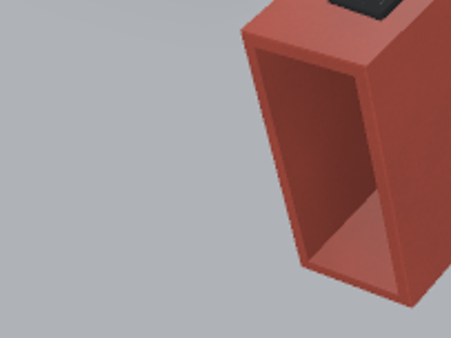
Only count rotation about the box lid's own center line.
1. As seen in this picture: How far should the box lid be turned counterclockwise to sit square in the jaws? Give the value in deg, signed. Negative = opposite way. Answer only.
-4.9

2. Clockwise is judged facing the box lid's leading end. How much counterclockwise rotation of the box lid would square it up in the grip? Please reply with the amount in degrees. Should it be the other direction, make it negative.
-4.9

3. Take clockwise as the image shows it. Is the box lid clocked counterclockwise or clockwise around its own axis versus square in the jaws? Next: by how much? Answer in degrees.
counterclockwise, 4.9 degrees
